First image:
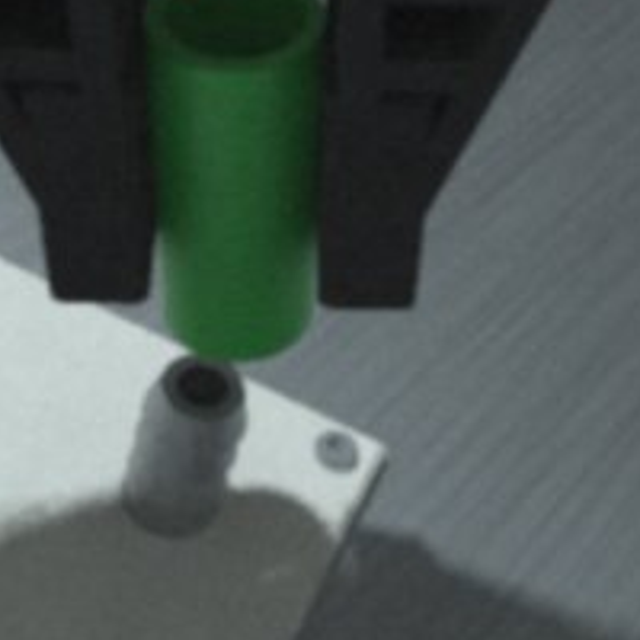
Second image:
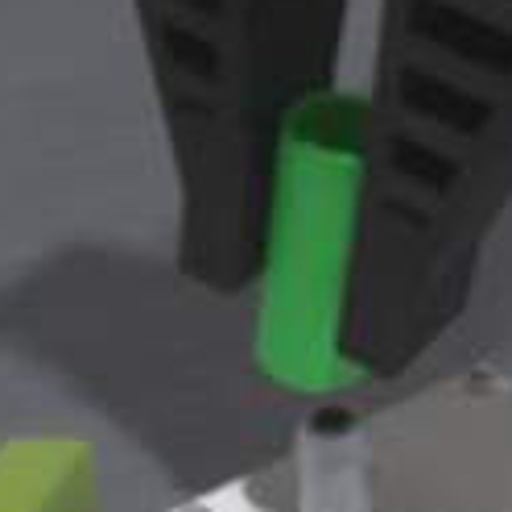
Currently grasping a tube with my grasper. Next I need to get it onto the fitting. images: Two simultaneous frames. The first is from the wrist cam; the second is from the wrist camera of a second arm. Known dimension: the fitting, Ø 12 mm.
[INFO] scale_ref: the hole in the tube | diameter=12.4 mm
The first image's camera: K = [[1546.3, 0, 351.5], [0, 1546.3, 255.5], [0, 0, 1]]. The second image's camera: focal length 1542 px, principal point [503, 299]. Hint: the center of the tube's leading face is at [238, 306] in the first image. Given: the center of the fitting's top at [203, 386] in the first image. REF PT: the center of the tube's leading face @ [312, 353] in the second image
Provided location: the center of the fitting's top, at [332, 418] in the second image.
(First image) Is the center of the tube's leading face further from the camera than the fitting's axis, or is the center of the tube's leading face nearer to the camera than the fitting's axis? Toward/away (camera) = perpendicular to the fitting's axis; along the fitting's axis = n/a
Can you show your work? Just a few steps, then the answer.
The first image: lower end at [238, 306], fitting at [203, 386]
The second image: lower end at [312, 353], fitting at [332, 418]
Let g be the gap along the axis, d the offset away from the first image's camera, and s the offset to the right in the first image
s ≈ 1.1 mm
In the first image it looks 8.9 mm out along the axis: 0.64 g + 0.77 d = 8.9
In the second image it looks 9.2 mm out along the axis: 0.79 g - 0.42 d + 0.44 s = 9.2
Solving: g = 11.9 mm, d = 1.7 mm
Answer: Further

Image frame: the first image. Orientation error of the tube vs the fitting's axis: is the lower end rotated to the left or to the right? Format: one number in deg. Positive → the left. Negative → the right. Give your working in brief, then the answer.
Lower end at [238, 306]
30 mm back along its center line: [236, 84]
If it were straight, that would be at [305, 91]
The difference has a component of 68.2 px to the left
At about 11.08 px/mm, that's 68.2 / 11.08 = 6.2 mm
Its upper end leans asin(6.2 / 30) = 12° that way, so its lower end points to the right
Answer: -12

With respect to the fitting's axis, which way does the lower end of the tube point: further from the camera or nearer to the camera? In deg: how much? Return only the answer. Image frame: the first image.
3° further
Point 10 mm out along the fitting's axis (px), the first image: [221, 327]
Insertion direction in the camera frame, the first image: [-0.25, 0.68, 0.69]
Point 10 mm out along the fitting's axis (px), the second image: [328, 362]
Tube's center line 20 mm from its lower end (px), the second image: [329, 240]
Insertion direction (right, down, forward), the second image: [0.00, 0.83, 0.55]
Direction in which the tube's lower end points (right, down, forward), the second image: [-0.19, 0.76, 0.62]
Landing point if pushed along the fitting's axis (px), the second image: [318, 421]
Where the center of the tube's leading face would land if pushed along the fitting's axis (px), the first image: [216, 377]
